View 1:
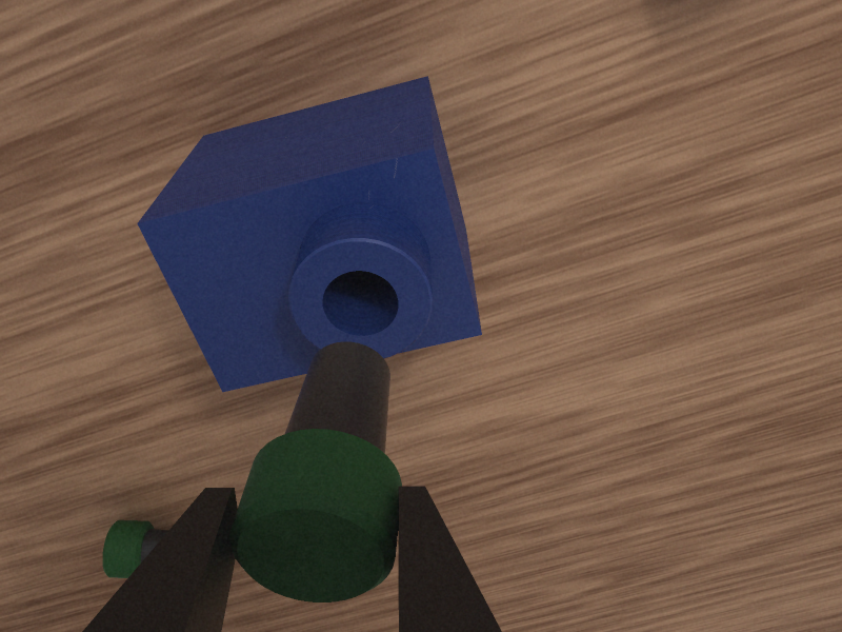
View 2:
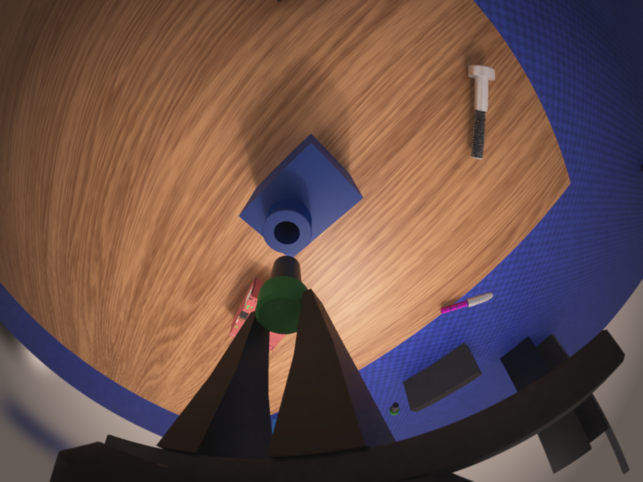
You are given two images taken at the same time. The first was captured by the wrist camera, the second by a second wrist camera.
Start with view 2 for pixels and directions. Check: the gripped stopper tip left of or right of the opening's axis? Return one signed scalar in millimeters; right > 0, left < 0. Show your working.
Leading end at (286, 267), opening at (286, 233)
Gap along the axis ≈ 23.0 mm
Pushed straight in, it lands at (290, 238)
Its miss has a component of 4.4 px right
Scale that way ≈ 2.17 px/mm
Offset = 4.4 / 2.17 = 2.0 mm
Final answer: +2.0
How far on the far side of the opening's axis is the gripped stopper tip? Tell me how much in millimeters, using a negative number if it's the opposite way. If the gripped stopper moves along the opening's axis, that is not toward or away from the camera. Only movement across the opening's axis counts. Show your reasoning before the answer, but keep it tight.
View 2: leading end at (286, 267), opening at (286, 233)
View 1: leading end at (349, 374), opening at (360, 304)
Let g be the gap along the axis, d the offset away from view 2's camera, and s the offset to the right in view 2
s ≈ 2.0 mm
In view 2 it looks 13.1 mm out along the axis: 0.47 g + 0.88 d - 0.02 s = 13.1
In view 1 it looks 9.2 mm out along the axis: 0.52 g - 0.73 d - 0.45 s = 9.2
Solving: g = 23.1 mm, d = 2.6 mm
Final answer: +2.6
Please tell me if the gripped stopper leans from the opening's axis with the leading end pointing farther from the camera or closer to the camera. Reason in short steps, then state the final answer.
If it were straight, the gripped stopper would be seen about 36° from end-on
It's seen about 31° from end-on
Its tail end leans 36 - 31 = 5° closer to the camera, so its leading end points farther from the camera
Final answer: farther
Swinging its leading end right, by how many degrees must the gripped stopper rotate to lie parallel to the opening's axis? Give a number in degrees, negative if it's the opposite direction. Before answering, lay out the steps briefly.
Leading end at (286, 267)
20 mm back along its center line: (284, 299)
If it were straight, that would be at (282, 303)
The difference has a component of 1.1 px right
At about 3.13 px/mm, that's 1.1 / 3.13 = 0.4 mm
Its tail end leans asin(0.4 / 20) = 1° that way, so its leading end points left
Final answer: +1
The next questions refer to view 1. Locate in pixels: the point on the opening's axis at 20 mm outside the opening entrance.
(351, 380)
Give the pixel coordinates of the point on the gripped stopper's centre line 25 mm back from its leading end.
(316, 531)
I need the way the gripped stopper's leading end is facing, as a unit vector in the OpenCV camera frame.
[0.05, -0.57, 0.82]
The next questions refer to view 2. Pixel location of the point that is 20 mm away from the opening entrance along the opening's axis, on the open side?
(282, 257)
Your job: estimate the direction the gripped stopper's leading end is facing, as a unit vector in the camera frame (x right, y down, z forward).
[-0.08, -0.42, 0.90]
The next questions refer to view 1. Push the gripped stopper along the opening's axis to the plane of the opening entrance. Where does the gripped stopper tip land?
(360, 286)
